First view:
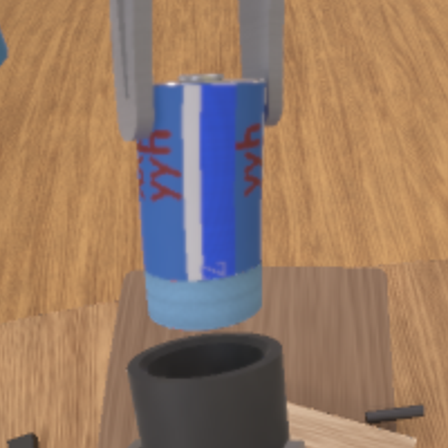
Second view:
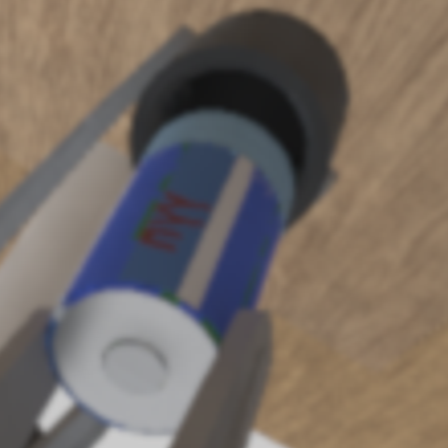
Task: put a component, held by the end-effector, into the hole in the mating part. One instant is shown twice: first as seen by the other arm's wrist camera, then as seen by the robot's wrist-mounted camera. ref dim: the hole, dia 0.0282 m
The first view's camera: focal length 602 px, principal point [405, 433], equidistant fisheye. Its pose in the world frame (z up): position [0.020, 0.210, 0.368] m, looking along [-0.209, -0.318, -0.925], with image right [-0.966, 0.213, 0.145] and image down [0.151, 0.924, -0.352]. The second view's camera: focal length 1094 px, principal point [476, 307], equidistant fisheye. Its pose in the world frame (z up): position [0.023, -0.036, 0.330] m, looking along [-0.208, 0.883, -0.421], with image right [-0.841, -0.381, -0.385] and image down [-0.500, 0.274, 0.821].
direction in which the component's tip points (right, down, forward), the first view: [-0.10, 0.82, 0.57]
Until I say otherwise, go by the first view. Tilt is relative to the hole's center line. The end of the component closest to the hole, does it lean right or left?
It leans left.
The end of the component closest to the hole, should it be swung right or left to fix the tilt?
It should be swung right.
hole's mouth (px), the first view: [204, 354]
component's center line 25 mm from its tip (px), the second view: [181, 261]
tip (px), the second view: [218, 180]
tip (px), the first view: [205, 306]
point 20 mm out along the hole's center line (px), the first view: [195, 270]
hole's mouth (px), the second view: [228, 147]
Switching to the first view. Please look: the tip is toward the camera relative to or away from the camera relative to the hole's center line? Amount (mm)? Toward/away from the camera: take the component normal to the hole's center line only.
toward, 1.8 mm
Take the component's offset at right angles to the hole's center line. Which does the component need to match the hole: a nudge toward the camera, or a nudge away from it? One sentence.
It needs a nudge away from the camera.
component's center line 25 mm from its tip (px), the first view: [200, 198]
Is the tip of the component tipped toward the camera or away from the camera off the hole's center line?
away
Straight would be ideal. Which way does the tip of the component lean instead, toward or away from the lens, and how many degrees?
Away from the lens, 10°
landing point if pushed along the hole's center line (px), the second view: [231, 159]
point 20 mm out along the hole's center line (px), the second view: [205, 183]
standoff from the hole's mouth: 11.7 mm
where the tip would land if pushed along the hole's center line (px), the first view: [210, 356]
